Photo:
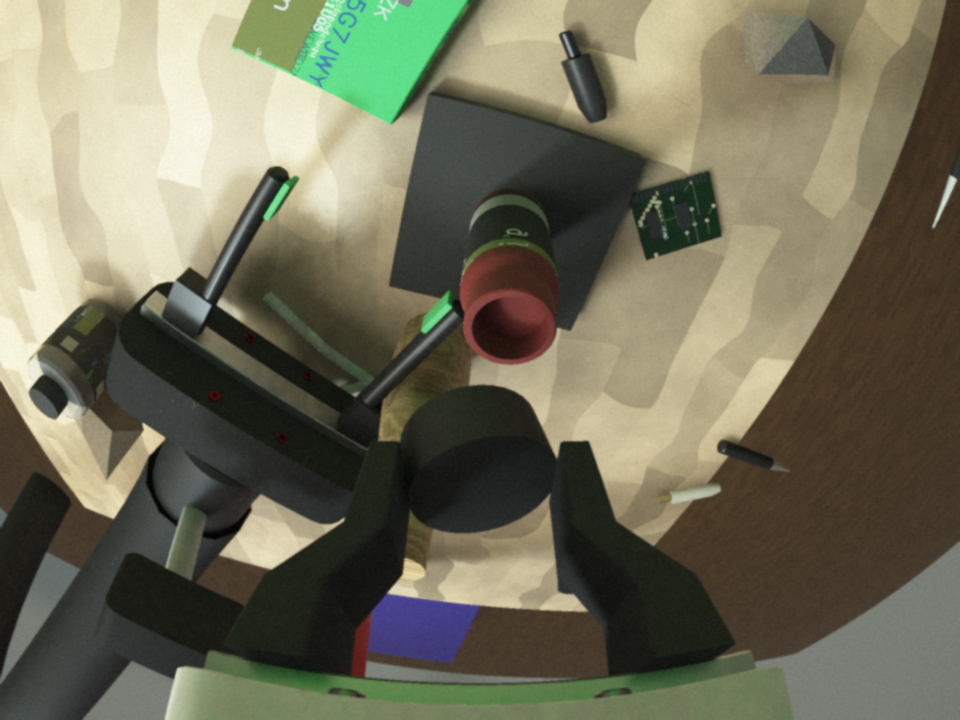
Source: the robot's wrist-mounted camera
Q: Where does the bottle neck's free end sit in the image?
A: (510, 329)
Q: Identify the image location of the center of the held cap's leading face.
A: (469, 438)
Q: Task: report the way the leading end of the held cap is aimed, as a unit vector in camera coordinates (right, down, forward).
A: [-0.23, -0.58, 0.78]
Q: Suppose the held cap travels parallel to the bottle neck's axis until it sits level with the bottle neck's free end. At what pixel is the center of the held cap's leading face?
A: (477, 341)
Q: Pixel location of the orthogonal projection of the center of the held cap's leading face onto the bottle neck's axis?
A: (510, 426)
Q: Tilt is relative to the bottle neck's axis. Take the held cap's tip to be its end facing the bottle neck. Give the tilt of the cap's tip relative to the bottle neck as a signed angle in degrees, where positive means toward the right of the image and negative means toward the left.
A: -16°
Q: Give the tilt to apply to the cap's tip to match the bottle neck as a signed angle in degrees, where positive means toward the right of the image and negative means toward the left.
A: +16°
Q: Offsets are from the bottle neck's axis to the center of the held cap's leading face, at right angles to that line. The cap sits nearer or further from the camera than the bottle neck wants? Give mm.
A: Further, 5 mm.
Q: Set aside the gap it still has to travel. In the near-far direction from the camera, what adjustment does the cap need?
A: Move it nearer the camera.
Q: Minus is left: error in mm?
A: -9 mm
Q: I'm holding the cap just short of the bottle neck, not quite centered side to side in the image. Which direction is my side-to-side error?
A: Leftward.
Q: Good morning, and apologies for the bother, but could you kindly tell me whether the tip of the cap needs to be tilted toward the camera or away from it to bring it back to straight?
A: Toward
